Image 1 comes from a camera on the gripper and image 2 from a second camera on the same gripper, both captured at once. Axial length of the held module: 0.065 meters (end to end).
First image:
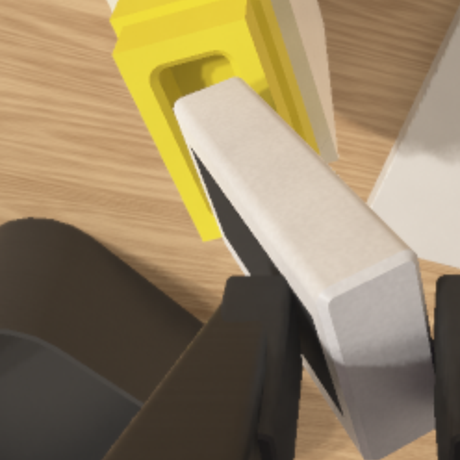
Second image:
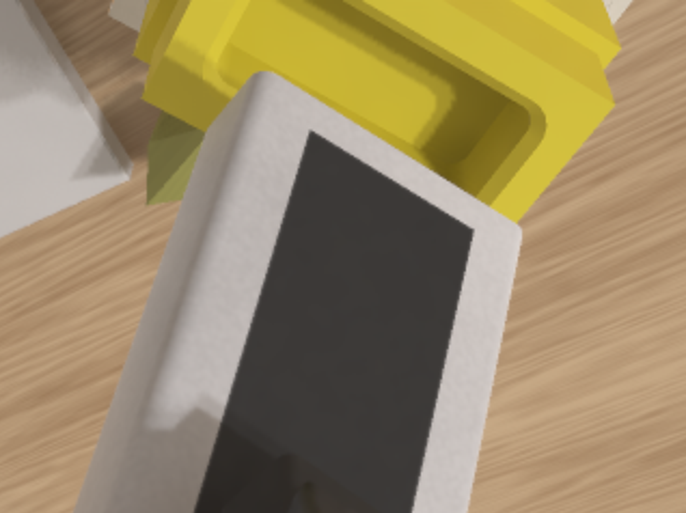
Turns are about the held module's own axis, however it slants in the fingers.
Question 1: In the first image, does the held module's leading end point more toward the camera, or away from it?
Away
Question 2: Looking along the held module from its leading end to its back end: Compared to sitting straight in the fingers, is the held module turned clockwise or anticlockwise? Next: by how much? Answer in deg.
Clockwise, 10°
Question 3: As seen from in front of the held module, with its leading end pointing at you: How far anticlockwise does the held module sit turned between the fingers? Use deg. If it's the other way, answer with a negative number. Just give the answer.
-10
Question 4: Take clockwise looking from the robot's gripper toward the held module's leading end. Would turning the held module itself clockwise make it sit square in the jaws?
Yes
